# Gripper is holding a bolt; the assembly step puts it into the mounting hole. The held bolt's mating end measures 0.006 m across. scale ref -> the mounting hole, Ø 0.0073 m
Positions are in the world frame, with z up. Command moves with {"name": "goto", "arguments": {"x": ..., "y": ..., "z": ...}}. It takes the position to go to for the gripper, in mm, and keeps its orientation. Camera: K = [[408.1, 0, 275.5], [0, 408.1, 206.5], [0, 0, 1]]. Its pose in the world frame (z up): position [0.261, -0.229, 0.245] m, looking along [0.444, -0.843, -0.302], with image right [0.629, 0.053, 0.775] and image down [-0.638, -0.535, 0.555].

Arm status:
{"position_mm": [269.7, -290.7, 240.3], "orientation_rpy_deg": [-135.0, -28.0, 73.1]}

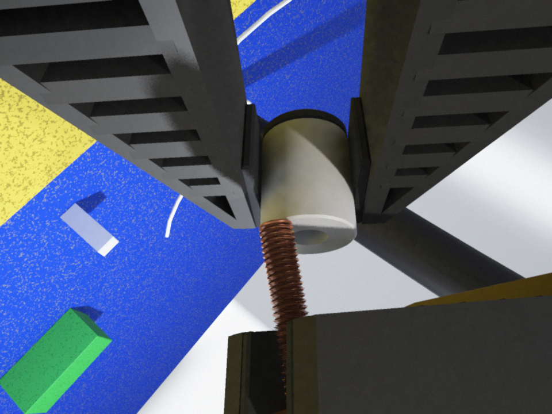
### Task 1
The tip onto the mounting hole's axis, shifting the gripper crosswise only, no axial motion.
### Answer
{"name": "goto", "arguments": {"x": 274.4, "y": -297.7, "z": 245.0}}
